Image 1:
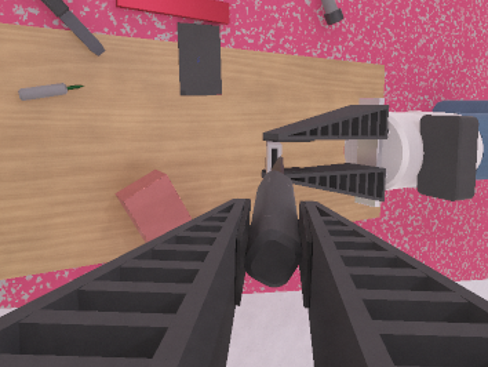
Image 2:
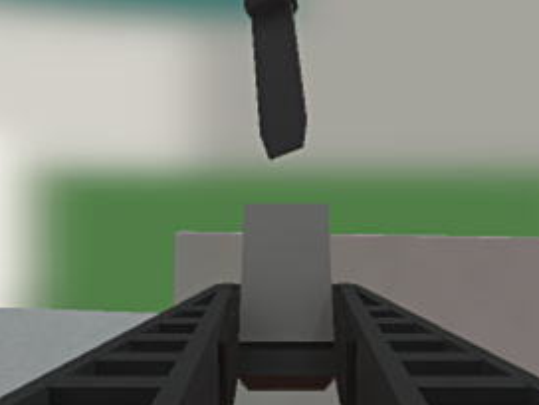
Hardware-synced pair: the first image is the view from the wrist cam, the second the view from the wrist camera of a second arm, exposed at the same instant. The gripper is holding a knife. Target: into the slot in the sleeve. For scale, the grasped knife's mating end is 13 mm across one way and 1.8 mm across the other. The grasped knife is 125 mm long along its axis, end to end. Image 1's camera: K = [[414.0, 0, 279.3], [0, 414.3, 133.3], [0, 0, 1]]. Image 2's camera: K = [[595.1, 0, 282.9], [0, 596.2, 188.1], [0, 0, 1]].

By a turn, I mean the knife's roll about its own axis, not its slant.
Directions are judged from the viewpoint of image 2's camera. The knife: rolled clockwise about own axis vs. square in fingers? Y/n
No

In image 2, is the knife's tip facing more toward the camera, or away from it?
Toward

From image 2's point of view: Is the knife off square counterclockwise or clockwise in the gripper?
Counterclockwise
